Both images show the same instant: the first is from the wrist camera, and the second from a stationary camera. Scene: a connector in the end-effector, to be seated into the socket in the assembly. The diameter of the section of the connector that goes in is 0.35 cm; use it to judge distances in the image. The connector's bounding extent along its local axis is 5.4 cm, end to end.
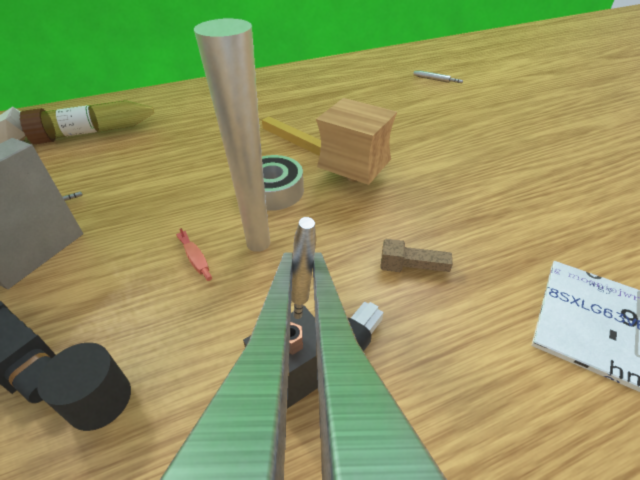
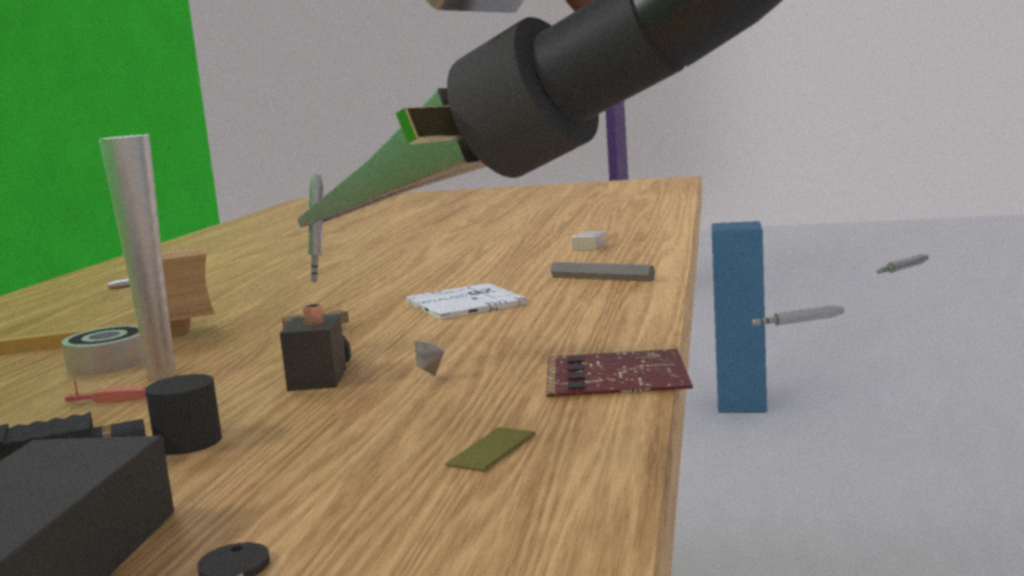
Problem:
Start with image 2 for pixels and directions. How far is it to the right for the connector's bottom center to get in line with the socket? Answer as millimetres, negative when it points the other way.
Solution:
-2

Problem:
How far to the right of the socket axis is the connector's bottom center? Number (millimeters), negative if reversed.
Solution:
+2

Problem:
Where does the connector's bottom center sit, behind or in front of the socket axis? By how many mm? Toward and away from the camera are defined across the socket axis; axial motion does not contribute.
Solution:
behind, 2 mm

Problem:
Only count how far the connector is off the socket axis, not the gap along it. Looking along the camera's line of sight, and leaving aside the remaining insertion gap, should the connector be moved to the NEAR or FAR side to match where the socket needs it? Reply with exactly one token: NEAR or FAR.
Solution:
NEAR

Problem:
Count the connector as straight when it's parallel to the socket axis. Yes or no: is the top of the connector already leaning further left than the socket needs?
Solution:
no

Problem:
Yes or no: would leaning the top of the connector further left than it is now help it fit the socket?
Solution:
yes

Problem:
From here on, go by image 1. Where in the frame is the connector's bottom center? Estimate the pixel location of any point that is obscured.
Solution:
(297, 315)

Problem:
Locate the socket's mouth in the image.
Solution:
(291, 332)

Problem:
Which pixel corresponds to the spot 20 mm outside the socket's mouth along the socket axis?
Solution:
(287, 303)

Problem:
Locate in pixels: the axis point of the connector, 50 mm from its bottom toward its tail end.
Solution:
(305, 232)

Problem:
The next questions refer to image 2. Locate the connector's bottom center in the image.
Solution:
(314, 281)

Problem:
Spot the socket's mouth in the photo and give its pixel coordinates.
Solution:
(312, 305)

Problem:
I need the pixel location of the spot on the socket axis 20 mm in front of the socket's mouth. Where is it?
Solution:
(307, 266)

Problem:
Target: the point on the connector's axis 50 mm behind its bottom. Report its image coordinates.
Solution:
(316, 182)

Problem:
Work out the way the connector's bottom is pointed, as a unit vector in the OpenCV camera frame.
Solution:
[-0.06, 0.98, 0.18]

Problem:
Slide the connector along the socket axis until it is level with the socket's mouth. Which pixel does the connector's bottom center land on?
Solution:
(317, 304)

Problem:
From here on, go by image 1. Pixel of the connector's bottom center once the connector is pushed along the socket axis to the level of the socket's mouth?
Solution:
(299, 332)
